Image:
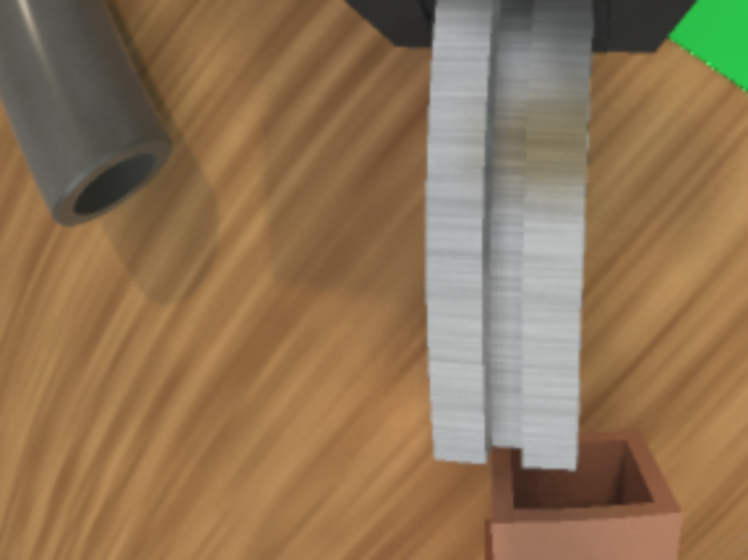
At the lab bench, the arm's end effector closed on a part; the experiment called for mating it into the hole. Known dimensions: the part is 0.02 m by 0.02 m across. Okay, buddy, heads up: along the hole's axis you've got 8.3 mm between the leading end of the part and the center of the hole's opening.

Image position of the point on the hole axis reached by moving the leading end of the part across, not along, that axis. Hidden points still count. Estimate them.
(577, 428)
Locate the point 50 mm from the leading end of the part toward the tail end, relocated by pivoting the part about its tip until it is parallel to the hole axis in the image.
(518, 101)
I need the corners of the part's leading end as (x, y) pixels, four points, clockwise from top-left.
(463, 402), (579, 409), (576, 469), (434, 459)
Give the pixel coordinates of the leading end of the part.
(513, 433)
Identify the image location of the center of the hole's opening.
(576, 472)
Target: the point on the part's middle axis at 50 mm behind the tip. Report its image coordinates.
(518, 101)
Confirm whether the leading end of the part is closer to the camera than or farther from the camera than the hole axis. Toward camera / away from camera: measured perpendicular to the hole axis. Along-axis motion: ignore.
Closer
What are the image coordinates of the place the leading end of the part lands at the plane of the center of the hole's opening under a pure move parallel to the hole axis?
(514, 477)
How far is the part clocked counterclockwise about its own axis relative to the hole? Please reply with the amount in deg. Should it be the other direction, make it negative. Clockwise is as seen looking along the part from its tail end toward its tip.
-9
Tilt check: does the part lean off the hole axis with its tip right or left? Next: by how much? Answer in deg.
0 degrees
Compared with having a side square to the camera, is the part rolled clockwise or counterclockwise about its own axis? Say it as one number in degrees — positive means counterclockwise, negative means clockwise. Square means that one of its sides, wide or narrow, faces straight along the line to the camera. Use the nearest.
-8
